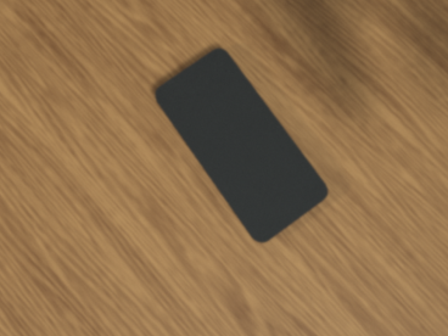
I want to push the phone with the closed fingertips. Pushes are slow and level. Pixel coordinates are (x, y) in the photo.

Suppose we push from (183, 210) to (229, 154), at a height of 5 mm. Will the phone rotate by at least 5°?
No
